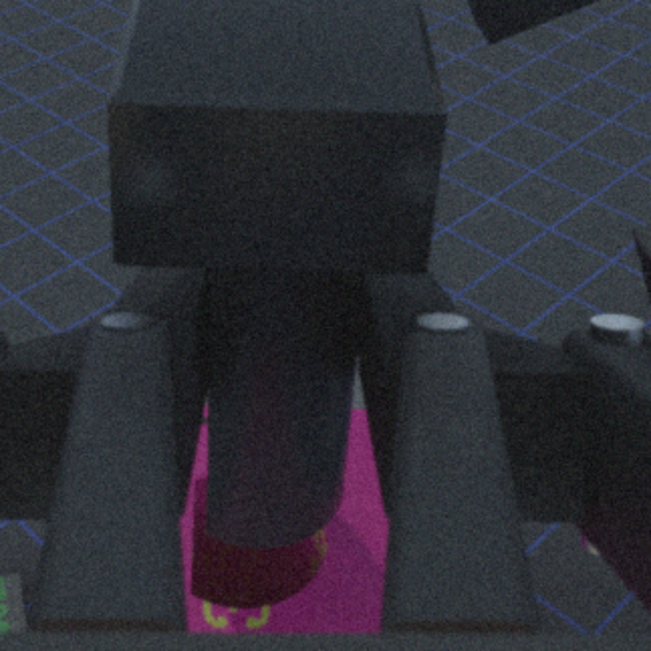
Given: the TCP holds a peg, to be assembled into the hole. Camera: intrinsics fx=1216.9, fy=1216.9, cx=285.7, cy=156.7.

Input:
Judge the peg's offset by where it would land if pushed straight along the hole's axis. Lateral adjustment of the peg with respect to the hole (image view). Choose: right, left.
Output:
Left
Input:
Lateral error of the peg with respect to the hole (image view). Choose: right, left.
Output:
Right
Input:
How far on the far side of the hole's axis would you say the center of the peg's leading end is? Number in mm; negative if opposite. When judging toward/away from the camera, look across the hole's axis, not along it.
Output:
3
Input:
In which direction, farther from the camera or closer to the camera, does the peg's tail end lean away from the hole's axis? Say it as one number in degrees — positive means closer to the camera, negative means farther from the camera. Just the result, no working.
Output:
-2
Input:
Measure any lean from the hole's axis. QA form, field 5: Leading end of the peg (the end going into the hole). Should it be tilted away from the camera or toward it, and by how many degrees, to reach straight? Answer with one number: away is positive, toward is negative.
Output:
2°
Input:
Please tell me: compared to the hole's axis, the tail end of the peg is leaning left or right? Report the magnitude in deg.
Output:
left, 1°
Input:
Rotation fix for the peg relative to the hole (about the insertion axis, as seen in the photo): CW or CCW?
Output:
CCW
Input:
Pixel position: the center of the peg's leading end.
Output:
(259, 480)
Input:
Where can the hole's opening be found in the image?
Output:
(242, 535)
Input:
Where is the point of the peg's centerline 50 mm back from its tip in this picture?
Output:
(273, 131)
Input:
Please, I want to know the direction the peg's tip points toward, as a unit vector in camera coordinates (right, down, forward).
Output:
[-0.04, 0.85, 0.52]
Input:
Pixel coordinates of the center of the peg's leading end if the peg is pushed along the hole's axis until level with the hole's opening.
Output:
(256, 519)
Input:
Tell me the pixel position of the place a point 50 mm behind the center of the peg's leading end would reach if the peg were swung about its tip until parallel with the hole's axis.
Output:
(285, 139)
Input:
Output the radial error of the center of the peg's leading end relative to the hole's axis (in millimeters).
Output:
3 mm
